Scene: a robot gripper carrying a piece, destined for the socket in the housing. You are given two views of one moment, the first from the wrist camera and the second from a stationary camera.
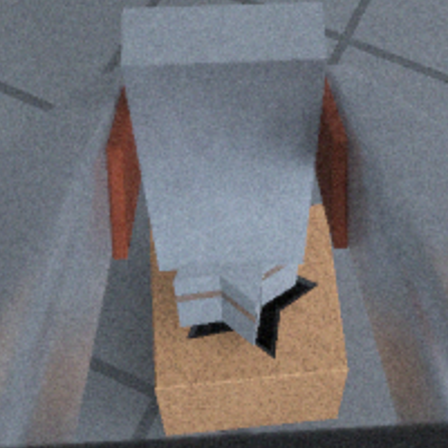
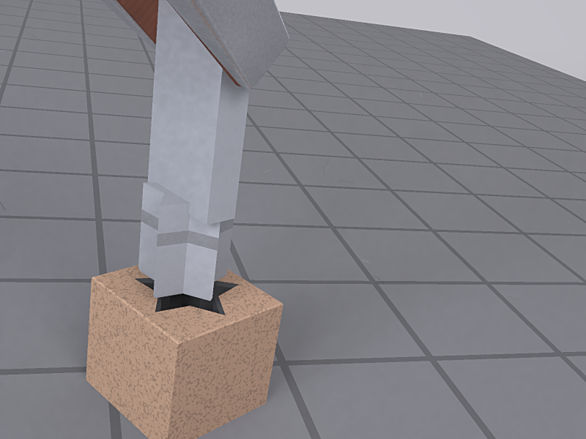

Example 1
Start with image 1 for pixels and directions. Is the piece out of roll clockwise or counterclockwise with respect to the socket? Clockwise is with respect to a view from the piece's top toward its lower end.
Clockwise

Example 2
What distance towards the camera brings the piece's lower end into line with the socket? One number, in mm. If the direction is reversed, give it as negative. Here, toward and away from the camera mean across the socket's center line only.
0

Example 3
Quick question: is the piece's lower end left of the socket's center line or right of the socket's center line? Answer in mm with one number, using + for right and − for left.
-3

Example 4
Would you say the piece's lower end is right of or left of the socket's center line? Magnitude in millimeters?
Left, 3 mm

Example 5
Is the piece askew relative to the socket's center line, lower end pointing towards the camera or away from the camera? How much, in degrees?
Away, 1°
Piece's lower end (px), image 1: [232, 289]
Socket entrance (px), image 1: [244, 291]
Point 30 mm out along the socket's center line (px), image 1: [244, 230]
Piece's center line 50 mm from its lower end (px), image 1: [228, 184]
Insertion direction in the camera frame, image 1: [-0.04, 0.57, 0.82]
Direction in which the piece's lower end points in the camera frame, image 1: [-0.04, 0.55, 0.84]
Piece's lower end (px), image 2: [182, 280]
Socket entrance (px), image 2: [188, 289]
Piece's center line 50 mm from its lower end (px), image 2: [198, 107]
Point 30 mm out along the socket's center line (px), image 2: [199, 190]
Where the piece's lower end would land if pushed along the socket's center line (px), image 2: [182, 285]
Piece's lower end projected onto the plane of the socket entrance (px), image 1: [232, 292]
